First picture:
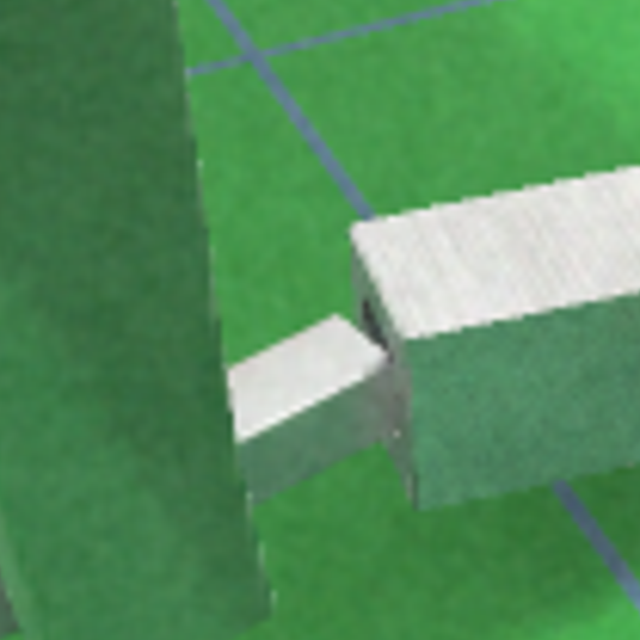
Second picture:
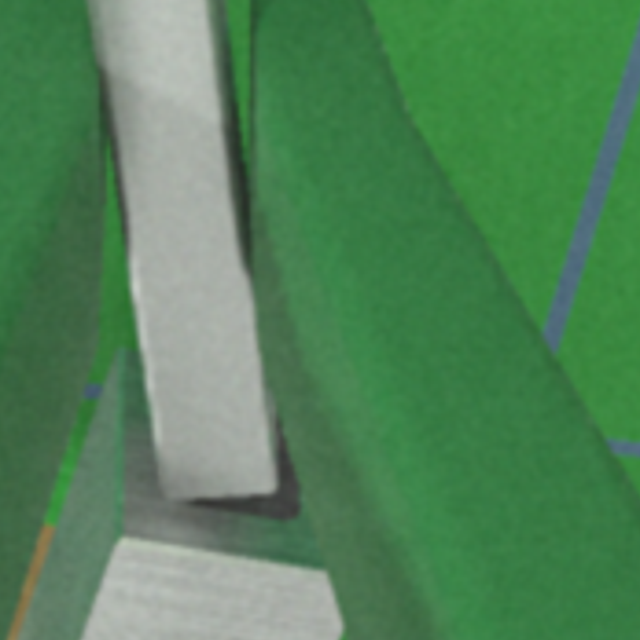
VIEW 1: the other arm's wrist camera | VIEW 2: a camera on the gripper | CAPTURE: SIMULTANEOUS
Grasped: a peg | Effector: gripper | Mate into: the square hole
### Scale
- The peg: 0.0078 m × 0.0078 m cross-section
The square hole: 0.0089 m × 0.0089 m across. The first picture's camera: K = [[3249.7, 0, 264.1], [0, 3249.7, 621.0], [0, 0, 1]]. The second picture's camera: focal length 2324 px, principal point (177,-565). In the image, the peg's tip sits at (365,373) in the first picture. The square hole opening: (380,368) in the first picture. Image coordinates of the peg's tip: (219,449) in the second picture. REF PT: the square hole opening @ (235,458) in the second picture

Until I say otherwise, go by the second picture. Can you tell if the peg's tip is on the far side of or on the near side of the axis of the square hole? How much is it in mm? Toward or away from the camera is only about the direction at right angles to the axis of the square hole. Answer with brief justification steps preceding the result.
The second picture: leading end at (219,449), square hole at (235,458)
The first picture: leading end at (365,373), square hole at (380,368)
Let g be the gap along the axis, d the offset away from the second picture's camera, and s the offset to the right in the second picture
s ≈ -1.2 mm
In the second picture it looks 0.1 mm out along the axis: 0.69 g + 0.72 d = 0.1
In the first picture it looks 1.2 mm out along the axis: 0.98 g + 0.15 d + 0.11 s = 1.2
Solving: g = 1.6 mm, d = -1.4 mm
Answer: Near side, 1.4 mm
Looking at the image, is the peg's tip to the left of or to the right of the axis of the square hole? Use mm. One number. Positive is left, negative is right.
1.2
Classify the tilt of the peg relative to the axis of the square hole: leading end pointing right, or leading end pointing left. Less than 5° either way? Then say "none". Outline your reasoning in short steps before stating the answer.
Leading end at (219,449)
30 mm back along its center line: (171,95)
If it were straight, that would be at (346,114)
The difference has a component of 169.6 px left
At about 16.17 px/mm, that's 169.6 / 16.17 = 10.5 mm
Its rear end leans asin(10.5 / 30) = 20° that way, so its leading end points right
Answer: Right
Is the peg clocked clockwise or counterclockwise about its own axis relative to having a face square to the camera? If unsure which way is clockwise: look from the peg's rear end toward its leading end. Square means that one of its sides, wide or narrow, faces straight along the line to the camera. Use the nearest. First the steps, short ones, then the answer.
Across its leading end, its midline runs from (162,453) to (277,445)
Square to the camera, that would run from (162,458) to (276,440)
So it's rolled about 6° clockwise
Answer: Clockwise
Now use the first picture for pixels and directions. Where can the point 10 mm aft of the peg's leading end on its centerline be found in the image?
(261,427)
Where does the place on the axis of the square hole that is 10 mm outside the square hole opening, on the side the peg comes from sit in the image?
(257,393)
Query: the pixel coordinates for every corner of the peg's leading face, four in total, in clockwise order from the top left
(332,310), (392,357), (398,435), (339,388)
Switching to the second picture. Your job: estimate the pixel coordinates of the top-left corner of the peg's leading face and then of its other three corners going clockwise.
(163,408), (275,401), (278,492), (160,500)
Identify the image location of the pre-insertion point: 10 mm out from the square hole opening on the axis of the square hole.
(275,354)
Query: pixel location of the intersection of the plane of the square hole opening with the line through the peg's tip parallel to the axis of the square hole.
(213,466)
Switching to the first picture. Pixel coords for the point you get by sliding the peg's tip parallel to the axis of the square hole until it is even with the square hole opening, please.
(385,369)
